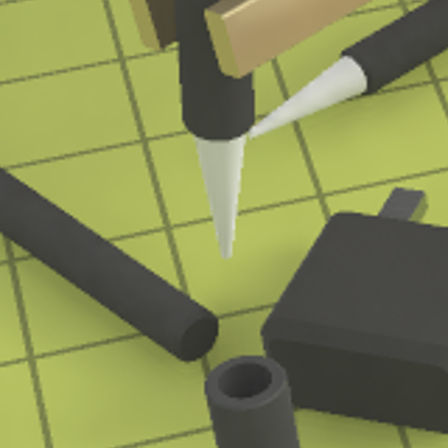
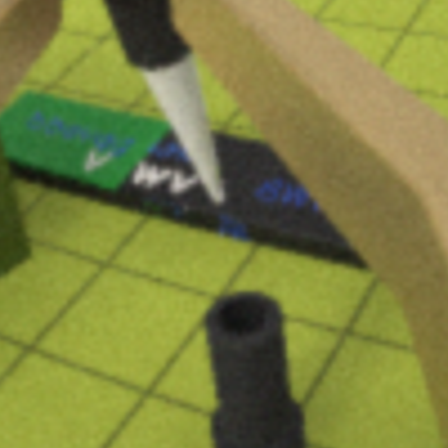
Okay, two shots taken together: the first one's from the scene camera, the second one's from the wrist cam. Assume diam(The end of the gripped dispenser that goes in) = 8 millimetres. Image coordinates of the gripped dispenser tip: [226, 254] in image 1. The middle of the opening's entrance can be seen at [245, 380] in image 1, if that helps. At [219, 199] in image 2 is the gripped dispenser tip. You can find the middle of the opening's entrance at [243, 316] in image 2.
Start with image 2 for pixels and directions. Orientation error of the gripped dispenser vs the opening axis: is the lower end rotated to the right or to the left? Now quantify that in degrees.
right, 10°

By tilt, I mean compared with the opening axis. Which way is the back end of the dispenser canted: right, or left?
It's canted left.

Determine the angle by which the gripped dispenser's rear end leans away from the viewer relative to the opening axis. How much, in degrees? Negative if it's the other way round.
0
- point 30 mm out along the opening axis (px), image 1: [214, 233]
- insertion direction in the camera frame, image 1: [0.02, 0.72, 0.70]
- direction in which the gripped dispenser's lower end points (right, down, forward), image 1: [-0.11, 0.63, 0.77]
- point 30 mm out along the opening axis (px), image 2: [224, 176]
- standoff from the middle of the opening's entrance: 26.1 mm
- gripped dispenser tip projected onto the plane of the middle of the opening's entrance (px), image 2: [236, 319]
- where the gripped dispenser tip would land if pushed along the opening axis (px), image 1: [252, 382]
